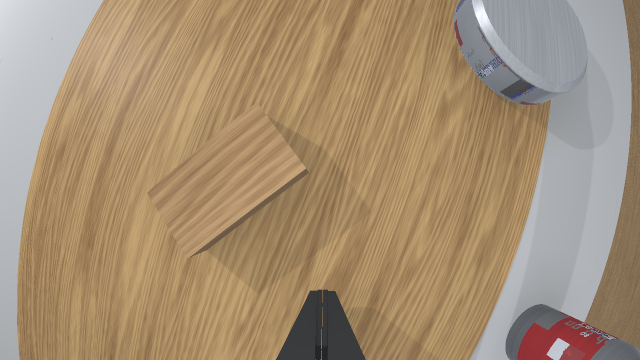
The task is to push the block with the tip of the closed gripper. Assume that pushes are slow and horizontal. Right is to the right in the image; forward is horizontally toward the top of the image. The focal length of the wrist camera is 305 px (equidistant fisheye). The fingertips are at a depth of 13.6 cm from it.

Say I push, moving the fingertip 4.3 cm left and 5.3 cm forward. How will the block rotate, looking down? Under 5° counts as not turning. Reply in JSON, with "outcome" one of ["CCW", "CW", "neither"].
{"outcome": "neither"}
